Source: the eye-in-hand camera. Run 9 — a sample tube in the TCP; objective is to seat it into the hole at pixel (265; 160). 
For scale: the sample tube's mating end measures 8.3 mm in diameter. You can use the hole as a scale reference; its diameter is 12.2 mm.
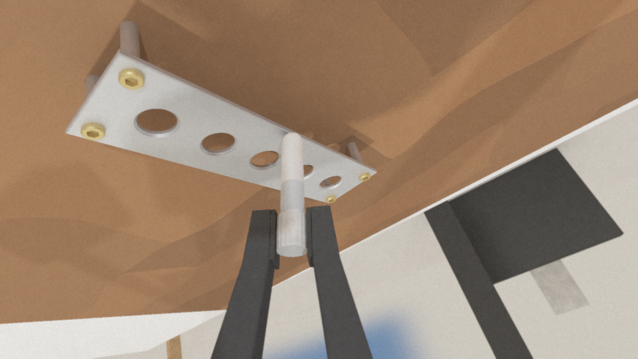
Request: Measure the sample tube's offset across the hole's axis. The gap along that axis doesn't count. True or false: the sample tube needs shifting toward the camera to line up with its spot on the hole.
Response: False
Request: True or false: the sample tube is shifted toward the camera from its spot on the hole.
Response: True
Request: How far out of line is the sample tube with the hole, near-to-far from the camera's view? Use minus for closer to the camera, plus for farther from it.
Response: -12.8 mm
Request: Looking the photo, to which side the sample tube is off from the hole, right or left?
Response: Right
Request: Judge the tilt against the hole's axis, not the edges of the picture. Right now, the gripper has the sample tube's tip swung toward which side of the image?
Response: Right
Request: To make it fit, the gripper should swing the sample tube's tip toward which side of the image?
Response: Left
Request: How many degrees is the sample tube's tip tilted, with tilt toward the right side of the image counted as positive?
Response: 14.2°
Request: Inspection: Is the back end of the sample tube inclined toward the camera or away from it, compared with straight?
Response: The back end is inclined 5.0° toward the camera.
